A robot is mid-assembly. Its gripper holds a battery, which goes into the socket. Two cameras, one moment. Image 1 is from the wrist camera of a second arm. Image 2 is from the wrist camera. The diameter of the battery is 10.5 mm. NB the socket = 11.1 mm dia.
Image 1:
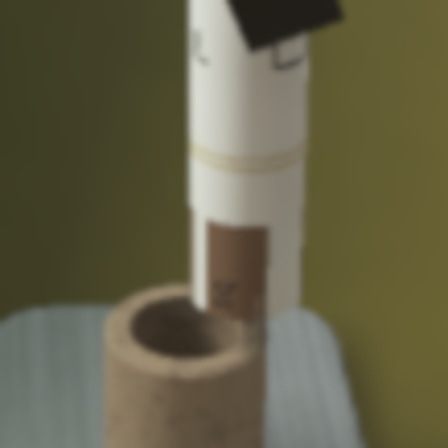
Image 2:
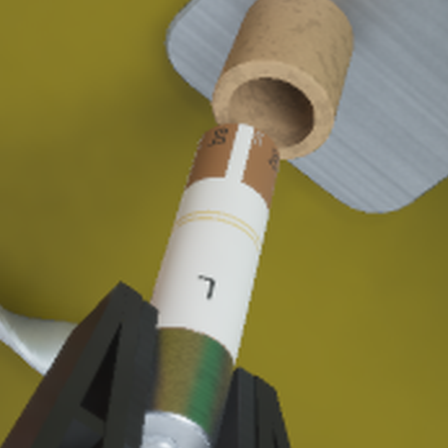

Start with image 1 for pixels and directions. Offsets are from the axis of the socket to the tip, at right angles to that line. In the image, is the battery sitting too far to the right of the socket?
Yes
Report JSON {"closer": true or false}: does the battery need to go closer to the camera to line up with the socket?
{"closer": true}
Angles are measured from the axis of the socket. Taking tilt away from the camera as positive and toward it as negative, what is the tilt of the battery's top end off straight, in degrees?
+4°
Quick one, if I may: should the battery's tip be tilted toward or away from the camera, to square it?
Away
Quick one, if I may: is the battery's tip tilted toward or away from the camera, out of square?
Toward
